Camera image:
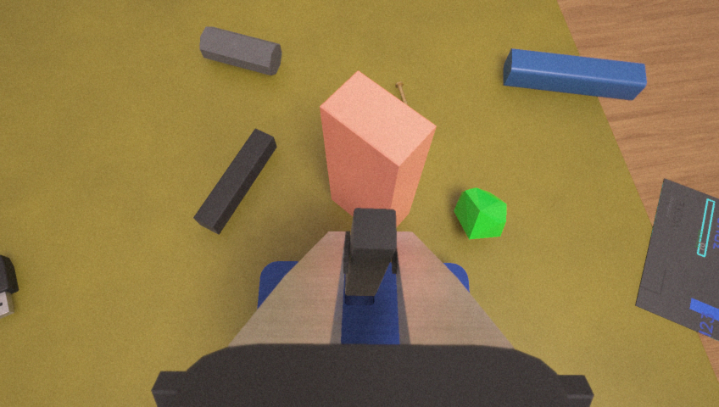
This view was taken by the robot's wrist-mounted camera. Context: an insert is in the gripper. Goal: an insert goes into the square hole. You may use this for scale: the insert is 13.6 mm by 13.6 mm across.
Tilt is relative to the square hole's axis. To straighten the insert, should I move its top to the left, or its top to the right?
Top to the left

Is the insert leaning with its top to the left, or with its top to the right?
Top to the right

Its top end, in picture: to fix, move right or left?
left

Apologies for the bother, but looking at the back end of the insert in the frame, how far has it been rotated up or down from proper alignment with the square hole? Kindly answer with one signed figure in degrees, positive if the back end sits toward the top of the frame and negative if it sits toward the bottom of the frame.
+2°

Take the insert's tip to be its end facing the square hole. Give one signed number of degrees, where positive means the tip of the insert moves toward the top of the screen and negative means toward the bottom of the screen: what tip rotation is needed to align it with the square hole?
2

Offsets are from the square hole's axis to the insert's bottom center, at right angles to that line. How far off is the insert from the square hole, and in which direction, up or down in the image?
2 mm down
